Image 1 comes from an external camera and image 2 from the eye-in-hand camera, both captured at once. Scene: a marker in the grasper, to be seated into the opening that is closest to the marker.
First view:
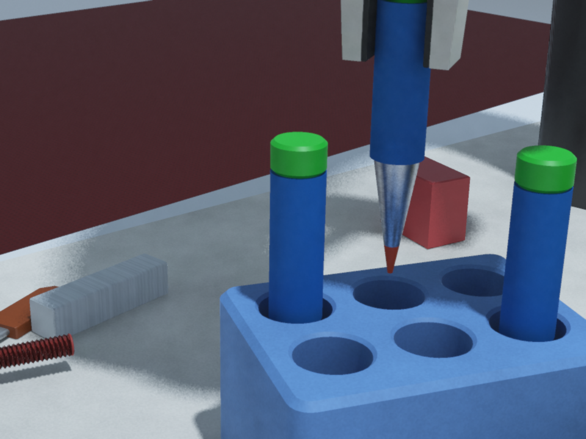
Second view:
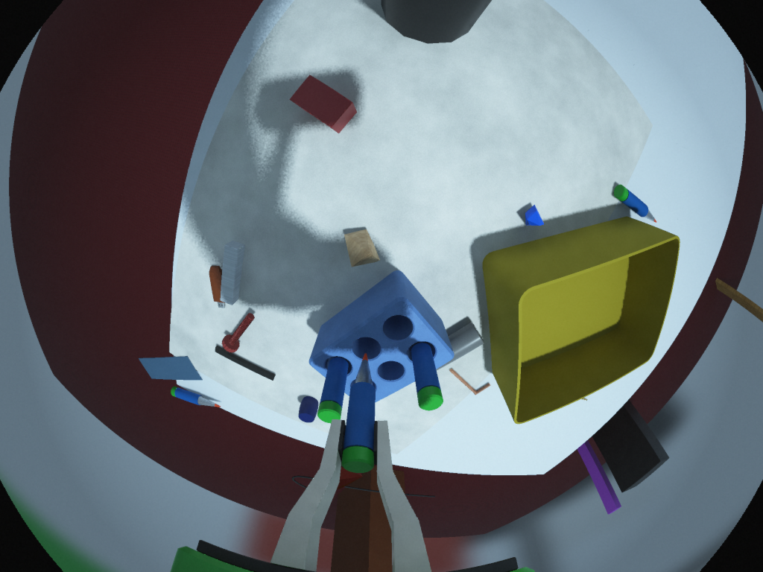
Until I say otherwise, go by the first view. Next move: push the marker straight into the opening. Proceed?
Yes. It's lined up and straight, so push it straight in.
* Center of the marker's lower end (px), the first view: (390, 272)
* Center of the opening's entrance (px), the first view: (389, 292)
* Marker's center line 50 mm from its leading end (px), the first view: (399, 106)
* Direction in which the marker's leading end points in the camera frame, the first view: [-0.02, 0.93, 0.37]
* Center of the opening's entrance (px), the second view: (366, 349)
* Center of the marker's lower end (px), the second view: (365, 354)
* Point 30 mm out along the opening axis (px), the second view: (364, 378)
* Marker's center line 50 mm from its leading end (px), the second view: (361, 408)
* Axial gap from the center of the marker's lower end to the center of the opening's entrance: 6.1 mm
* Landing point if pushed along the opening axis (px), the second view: (366, 348)
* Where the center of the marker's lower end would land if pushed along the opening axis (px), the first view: (388, 291)
